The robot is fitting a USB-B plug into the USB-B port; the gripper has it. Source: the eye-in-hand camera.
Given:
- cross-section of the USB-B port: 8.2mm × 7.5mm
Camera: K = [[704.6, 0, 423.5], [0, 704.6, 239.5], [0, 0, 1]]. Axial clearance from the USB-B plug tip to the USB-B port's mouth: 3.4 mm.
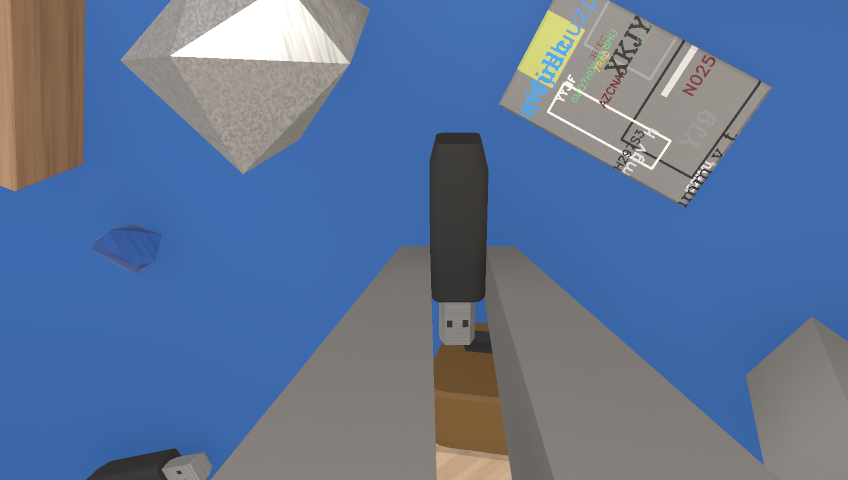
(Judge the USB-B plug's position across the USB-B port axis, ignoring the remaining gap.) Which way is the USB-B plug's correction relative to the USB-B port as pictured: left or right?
Right
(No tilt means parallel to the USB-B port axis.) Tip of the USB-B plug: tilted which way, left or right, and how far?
4° to the left
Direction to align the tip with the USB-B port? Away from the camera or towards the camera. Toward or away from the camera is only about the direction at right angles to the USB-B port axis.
Away
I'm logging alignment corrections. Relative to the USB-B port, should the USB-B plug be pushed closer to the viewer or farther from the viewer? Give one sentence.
It should be pushed farther from the viewer.
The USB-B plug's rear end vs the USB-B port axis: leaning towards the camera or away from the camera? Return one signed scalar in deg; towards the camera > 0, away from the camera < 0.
1
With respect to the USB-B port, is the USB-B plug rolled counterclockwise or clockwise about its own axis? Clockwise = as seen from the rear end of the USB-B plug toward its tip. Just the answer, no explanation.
Counterclockwise
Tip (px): [456, 337]
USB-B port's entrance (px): [485, 342]
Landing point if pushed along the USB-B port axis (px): [457, 350]
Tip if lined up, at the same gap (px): [484, 329]
